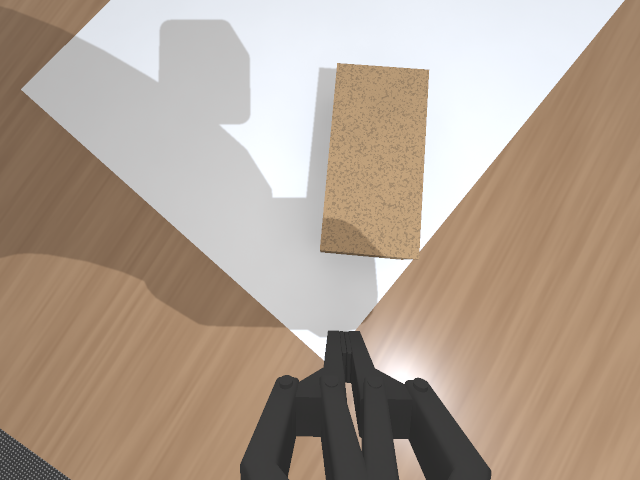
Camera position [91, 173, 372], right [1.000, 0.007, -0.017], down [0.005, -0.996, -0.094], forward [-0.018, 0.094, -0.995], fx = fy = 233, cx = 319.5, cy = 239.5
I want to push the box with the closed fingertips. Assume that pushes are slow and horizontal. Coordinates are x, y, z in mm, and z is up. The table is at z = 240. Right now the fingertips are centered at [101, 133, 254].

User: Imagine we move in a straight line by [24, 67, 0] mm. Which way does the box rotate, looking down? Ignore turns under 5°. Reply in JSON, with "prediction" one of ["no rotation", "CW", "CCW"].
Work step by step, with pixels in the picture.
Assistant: The push goes from [343, 344] to [389, 210].
In the picture, it goes mostly up.
The center of mass is at [371, 167].
The push's line passes right of the center of mass.
Pushing up, right of the center of mass, turns it counterclockwise.
Answer: {"prediction": "CCW"}

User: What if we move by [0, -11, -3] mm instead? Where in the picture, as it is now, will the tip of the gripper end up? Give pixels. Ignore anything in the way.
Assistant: [342, 365]

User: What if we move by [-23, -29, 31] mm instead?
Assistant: [285, 462]

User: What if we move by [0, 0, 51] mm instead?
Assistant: [359, 412]
